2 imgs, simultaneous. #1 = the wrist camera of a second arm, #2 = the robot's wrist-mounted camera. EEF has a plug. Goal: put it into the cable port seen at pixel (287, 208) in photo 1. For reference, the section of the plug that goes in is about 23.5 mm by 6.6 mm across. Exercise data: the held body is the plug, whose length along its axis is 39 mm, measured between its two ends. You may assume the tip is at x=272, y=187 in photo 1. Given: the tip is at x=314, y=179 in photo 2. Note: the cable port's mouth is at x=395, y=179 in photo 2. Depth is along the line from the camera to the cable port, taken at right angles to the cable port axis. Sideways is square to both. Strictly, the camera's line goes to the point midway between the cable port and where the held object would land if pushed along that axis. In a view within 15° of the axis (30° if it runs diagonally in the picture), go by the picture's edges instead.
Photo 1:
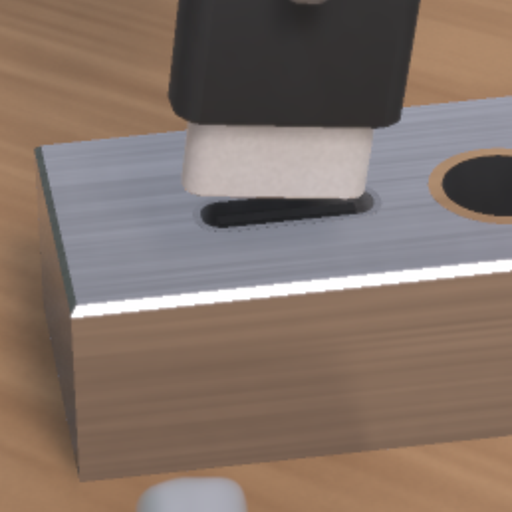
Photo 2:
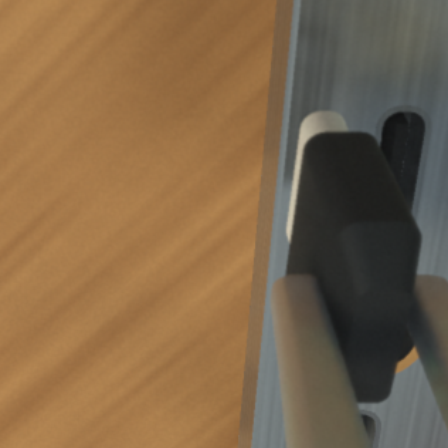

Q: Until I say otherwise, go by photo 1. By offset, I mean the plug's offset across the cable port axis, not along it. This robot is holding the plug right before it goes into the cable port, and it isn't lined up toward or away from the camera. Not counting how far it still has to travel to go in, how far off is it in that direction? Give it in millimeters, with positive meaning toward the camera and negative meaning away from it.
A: +15.8 mm
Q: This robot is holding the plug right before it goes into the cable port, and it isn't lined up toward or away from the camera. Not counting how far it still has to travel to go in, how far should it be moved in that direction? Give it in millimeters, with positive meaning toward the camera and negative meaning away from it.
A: -15.8 mm
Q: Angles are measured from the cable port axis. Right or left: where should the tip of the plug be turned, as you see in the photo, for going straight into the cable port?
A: right
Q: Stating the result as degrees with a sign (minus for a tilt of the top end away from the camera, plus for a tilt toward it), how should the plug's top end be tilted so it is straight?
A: +6.6°
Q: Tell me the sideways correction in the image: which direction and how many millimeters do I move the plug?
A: Right, 1.9 mm
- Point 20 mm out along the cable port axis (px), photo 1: x=289, y=77
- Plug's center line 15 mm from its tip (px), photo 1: x=287, y=77
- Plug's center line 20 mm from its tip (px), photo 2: x=341, y=256
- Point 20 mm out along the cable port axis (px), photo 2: x=420, y=234
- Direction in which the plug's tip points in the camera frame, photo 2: [0.00, -0.58, 0.82]
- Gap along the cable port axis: 12.9 mm
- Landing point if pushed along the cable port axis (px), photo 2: x=305, y=147
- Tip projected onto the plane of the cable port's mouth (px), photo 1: x=271, y=271
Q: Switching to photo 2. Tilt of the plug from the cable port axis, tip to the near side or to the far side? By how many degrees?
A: 9.2° to the near side
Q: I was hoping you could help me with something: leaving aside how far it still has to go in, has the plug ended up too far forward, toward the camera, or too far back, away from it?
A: forward
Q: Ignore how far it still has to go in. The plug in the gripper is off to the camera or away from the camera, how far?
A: To the camera, 11.0 mm.
